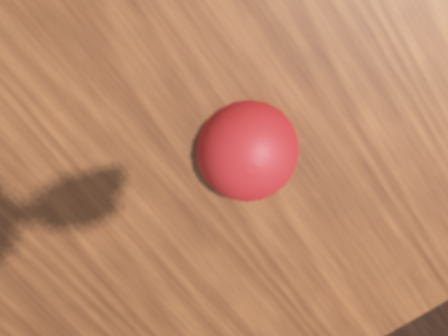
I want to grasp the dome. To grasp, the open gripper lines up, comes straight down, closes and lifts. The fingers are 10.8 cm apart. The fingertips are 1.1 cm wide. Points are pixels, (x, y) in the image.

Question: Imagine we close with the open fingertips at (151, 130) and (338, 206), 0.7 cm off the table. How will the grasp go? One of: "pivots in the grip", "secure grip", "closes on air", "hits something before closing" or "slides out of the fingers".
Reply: secure grip
